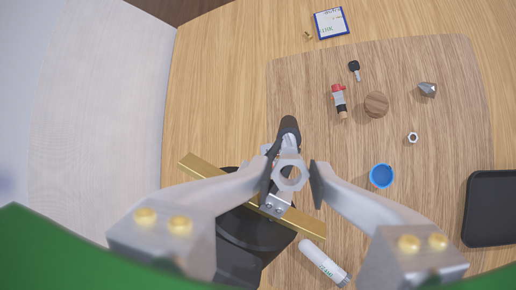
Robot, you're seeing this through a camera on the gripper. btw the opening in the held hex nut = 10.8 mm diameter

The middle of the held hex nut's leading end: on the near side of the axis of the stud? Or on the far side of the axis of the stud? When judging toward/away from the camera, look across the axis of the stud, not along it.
far side
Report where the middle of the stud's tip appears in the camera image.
(288, 155)
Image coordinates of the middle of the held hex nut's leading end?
(290, 169)
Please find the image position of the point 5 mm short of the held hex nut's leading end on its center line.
(290, 172)
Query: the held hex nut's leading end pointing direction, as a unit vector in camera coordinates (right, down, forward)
[0.16, -0.25, 0.96]
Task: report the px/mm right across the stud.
1.9
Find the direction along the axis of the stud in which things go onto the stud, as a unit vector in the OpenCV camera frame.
[0.14, -0.23, 0.96]
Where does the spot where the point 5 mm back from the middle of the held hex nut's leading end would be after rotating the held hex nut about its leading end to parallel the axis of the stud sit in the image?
(290, 172)
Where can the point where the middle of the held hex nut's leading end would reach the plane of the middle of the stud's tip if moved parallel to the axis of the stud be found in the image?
(290, 162)
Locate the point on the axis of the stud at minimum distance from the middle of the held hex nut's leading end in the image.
(288, 160)
